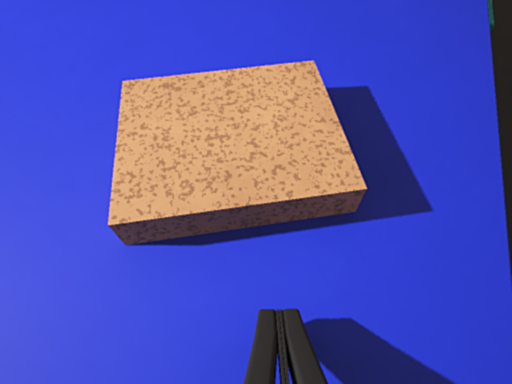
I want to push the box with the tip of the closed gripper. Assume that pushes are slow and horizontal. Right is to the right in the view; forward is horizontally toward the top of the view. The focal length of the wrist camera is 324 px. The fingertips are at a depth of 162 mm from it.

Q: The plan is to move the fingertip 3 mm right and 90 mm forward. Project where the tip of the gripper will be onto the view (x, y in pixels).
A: [277, 172]

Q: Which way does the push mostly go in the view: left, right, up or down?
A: up

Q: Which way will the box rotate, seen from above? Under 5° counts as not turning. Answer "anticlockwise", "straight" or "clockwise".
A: anticlockwise
